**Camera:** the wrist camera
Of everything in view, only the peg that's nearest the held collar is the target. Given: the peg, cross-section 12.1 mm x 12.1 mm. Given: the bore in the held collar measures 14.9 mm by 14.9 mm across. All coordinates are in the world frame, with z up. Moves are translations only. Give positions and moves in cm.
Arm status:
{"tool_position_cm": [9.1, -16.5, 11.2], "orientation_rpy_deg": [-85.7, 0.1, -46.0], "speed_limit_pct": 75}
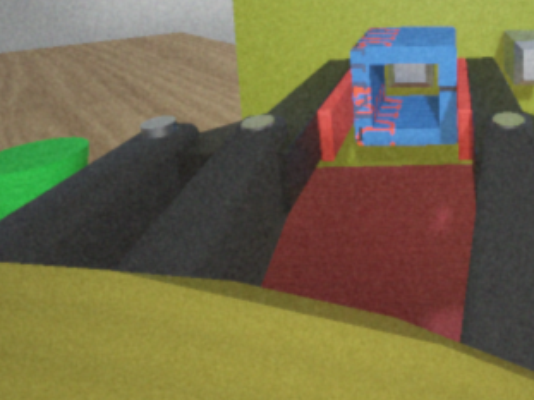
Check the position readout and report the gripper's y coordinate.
-16.5
